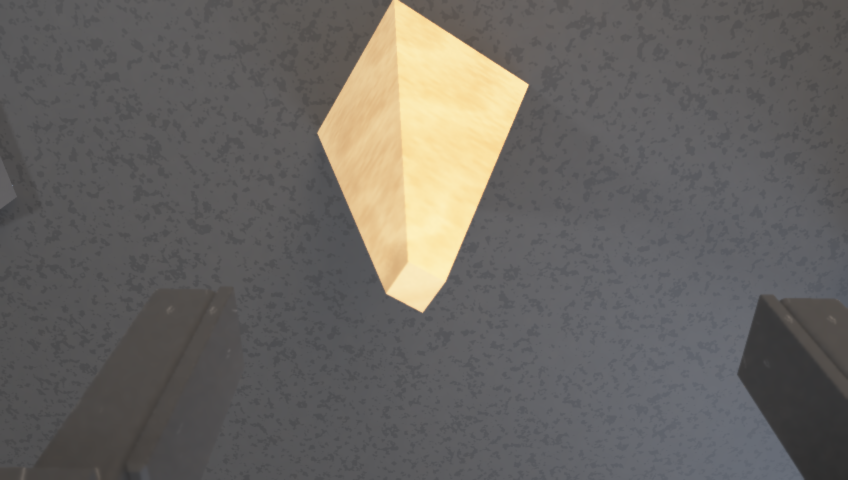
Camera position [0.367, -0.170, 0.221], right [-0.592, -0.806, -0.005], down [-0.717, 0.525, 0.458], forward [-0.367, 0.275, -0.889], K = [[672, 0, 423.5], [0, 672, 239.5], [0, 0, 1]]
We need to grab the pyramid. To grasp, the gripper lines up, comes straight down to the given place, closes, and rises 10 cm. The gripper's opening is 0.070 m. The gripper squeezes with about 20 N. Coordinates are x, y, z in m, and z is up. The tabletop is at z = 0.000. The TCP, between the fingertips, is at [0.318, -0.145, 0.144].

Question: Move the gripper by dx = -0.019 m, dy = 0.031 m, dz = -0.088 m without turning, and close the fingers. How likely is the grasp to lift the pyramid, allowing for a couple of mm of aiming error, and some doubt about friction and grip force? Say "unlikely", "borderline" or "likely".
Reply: unlikely
